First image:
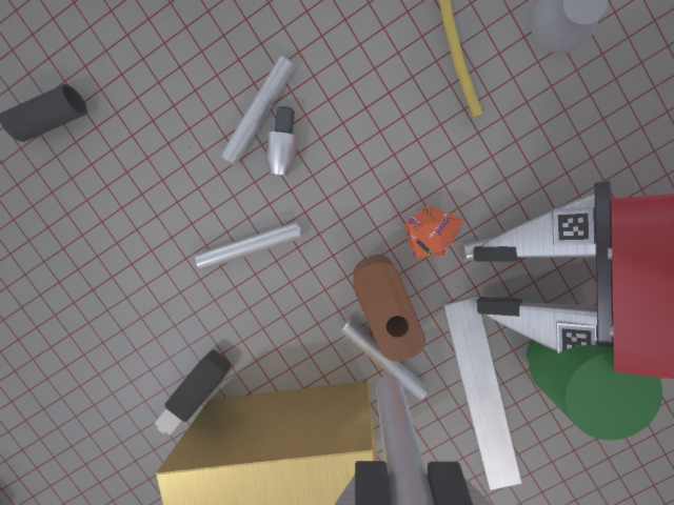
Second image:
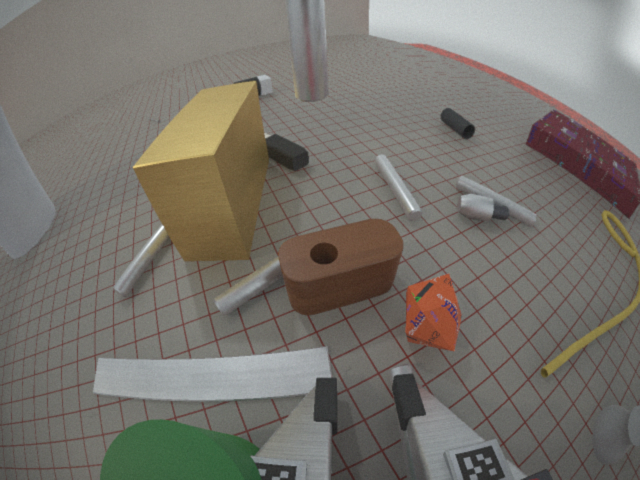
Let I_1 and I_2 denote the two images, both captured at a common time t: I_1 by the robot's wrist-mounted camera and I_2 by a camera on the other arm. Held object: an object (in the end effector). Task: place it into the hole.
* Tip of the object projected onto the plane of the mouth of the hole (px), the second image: (320, 235)
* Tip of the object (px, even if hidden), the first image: (389, 386)
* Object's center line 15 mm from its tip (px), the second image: (308, 49)
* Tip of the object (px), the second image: (312, 97)
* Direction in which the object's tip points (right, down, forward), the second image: [0.05, 0.66, 0.75]
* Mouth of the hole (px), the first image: (397, 326)
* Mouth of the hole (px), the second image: (324, 253)
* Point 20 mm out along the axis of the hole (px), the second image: (322, 217)
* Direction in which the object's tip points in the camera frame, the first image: [0.04, -0.15, 0.99]
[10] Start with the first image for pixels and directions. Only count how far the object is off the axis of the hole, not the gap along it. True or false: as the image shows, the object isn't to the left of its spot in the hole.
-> False
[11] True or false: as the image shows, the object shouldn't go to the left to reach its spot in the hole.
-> True
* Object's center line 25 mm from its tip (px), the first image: (397, 427)
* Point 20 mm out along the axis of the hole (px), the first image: (402, 340)
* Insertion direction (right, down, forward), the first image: [0.04, -0.14, 0.99]
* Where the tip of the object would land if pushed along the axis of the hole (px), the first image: (378, 331)
